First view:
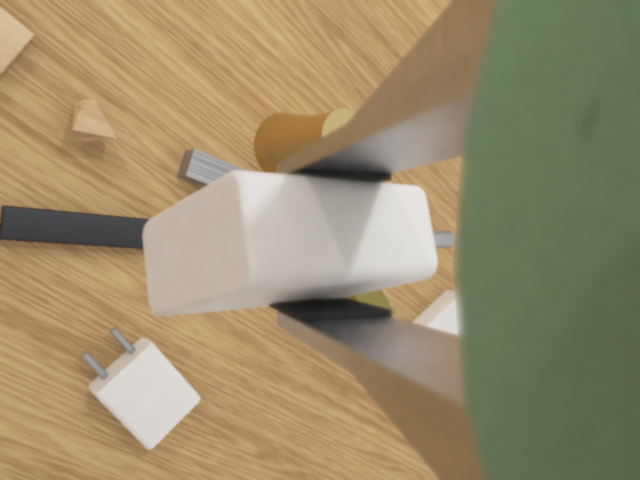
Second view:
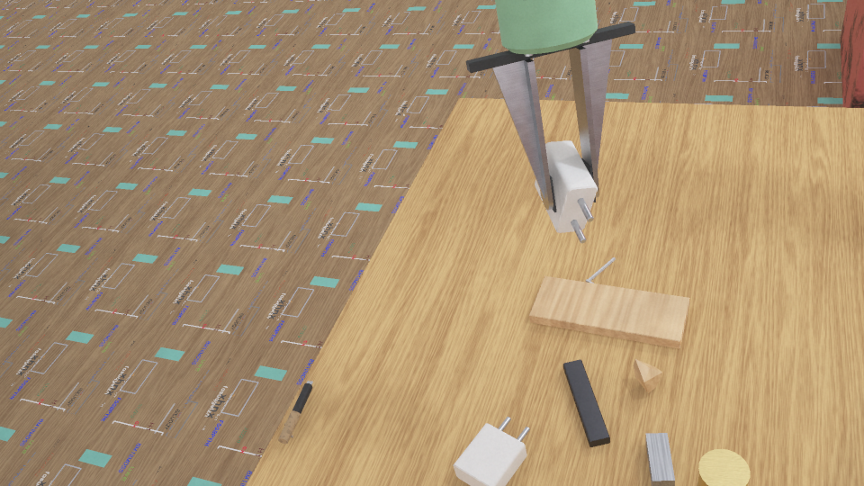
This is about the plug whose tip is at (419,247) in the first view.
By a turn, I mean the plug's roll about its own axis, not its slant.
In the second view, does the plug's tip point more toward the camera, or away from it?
toward
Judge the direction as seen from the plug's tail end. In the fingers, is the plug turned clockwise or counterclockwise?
counterclockwise
